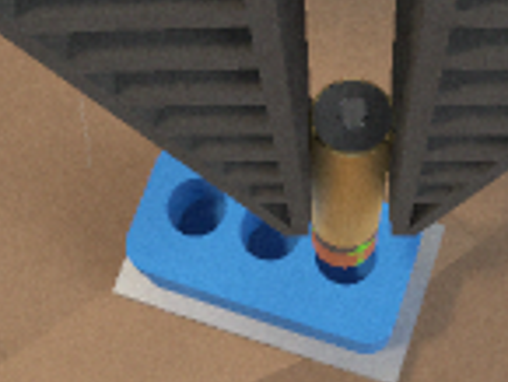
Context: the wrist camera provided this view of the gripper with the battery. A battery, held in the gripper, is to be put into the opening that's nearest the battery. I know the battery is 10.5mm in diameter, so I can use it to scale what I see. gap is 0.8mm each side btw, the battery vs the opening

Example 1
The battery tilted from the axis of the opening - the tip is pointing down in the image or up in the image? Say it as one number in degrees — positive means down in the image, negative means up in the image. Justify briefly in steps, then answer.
Tip at (343, 237)
30 mm back along its center line: (349, 162)
If it were straight, that would be at (342, 180)
The difference has a component of 18.0 px up in the image
At about 7.22 px/mm, that's 18.0 / 7.22 = 2.5 mm
Its top leans asin(2.5 / 30) = 5° that way, so its tip points down in the image
=> 5

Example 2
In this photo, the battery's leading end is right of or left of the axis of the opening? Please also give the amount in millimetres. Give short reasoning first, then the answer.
Tip at (343, 237), opening at (345, 254)
Gap along the axis ≈ 27.7 mm
Pushed straight in, it lands at (344, 272)
Its miss has a component of 1.0 px left
Scale that way ≈ 5.23 px/mm
Offset = 1.0 / 5.23 = 0.2 mm
=> Left, 0.2 mm

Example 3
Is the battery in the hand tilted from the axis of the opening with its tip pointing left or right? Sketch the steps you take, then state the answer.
Tip at (343, 237)
30 mm back along its center line: (349, 162)
If it were straight, that would be at (342, 180)
The difference has a component of 6.8 px right
At about 7.61 px/mm, that's 6.8 / 7.61 = 0.9 mm
Its top leans asin(0.9 / 30) = 2° that way, so its tip points left
=> Left

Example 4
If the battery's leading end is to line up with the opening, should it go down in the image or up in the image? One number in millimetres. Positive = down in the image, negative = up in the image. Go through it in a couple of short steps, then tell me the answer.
Tip at (343, 237), opening at (345, 254)
Gap along the axis ≈ 27.7 mm
Pushed straight in, it lands at (344, 272)
Its miss has a component of 18.6 px down in the image
Scale that way ≈ 5.11 px/mm
Offset = 18.6 / 5.11 = 3.6 mm
=> -3.6
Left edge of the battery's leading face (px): (312, 236)
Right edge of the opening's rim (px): (377, 254)
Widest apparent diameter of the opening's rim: 63 px
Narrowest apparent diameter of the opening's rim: 60 px
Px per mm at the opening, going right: 5.2
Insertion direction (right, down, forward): [0.00, 0.23, 0.97]
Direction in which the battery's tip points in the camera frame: [-0.03, 0.31, 0.95]
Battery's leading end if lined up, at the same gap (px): (345, 215)
